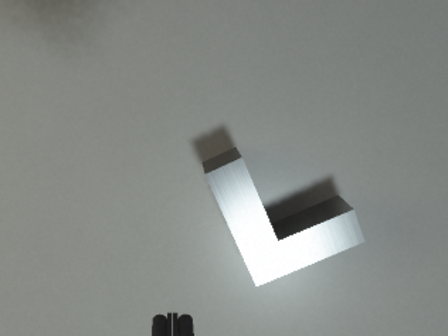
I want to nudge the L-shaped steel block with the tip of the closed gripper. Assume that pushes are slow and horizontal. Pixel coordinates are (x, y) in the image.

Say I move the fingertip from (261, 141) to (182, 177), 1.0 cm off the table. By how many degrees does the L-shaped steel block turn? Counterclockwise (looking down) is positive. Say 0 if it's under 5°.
37
